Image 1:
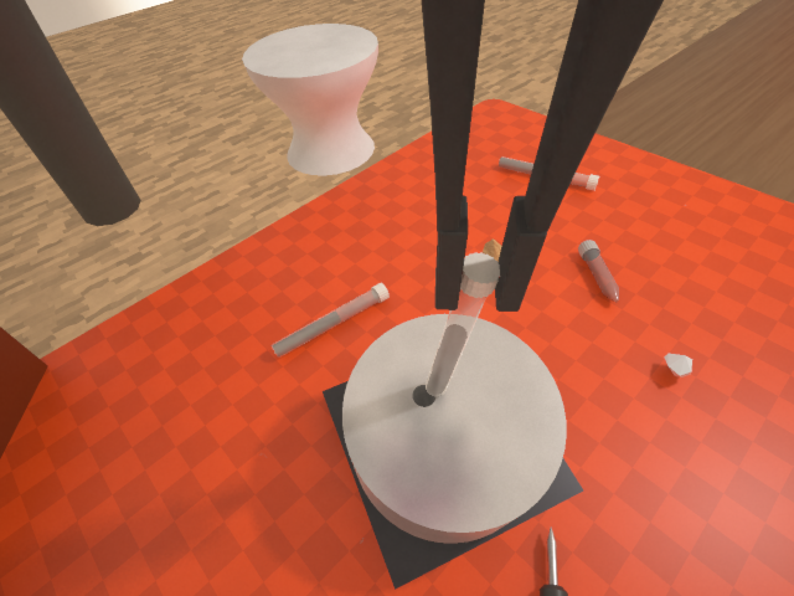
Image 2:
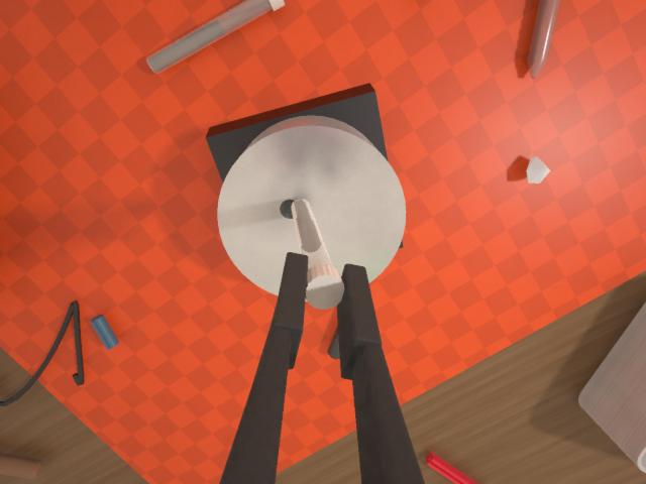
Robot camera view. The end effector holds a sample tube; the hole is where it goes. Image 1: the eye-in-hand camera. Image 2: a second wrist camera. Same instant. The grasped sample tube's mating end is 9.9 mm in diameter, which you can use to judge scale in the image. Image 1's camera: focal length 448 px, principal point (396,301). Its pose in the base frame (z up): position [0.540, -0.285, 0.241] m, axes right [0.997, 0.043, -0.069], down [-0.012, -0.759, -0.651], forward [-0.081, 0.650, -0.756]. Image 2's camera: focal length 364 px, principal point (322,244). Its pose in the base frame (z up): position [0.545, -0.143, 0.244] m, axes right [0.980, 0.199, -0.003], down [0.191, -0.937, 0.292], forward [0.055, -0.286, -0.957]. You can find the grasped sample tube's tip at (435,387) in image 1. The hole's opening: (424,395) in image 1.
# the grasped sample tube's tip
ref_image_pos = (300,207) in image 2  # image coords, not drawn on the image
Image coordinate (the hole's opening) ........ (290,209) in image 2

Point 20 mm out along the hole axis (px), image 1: (426,378)
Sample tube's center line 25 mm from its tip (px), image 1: (445,362)
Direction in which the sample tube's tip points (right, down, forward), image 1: [-0.09, 0.58, 0.81]
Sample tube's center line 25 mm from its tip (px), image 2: (305,223)
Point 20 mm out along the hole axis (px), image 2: (288,223)
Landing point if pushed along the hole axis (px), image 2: (300,205)
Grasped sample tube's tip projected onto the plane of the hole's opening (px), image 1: (435,389)
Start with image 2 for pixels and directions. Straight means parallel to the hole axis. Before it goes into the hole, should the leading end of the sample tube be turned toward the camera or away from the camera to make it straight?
toward
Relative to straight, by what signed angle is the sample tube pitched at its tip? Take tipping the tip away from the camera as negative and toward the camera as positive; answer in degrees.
-2.5°
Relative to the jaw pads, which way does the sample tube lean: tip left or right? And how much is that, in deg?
7.5° left
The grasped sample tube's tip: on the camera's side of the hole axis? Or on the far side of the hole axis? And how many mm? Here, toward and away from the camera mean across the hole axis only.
2.7 mm to the camera's side
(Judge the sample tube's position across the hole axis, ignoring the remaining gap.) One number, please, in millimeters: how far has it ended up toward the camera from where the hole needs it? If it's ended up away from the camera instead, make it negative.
+2.7 mm
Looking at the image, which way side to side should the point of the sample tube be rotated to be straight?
Right
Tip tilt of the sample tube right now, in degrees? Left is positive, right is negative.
+5.9°
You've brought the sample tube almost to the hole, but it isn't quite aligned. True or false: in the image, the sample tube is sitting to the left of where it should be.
False
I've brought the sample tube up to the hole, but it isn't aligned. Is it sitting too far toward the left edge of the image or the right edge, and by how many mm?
The right edge, 5.3 mm
